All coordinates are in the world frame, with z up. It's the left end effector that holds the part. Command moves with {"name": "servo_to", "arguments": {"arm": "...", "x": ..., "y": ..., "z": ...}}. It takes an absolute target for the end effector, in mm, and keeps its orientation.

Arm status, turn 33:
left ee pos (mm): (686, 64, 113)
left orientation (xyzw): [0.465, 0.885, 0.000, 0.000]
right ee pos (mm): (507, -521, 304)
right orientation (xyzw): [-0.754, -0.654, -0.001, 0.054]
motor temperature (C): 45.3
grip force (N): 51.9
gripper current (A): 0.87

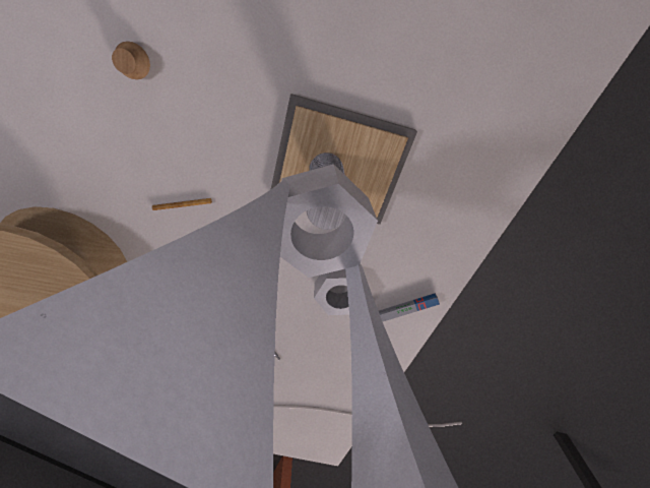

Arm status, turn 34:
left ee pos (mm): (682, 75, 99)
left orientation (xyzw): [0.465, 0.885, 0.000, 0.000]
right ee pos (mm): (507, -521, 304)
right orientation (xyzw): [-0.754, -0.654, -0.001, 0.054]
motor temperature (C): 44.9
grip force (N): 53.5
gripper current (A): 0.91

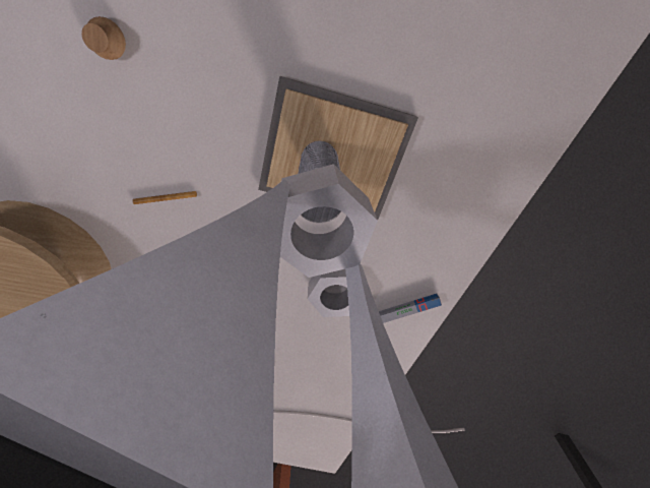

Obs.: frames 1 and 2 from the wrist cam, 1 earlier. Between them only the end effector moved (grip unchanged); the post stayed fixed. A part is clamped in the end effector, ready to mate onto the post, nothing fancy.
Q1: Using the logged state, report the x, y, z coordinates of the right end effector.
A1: (507, -521, 304)

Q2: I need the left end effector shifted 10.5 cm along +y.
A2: {"name": "servo_to", "arguments": {"arm": "left", "x": 682, "y": 180, "z": 99}}
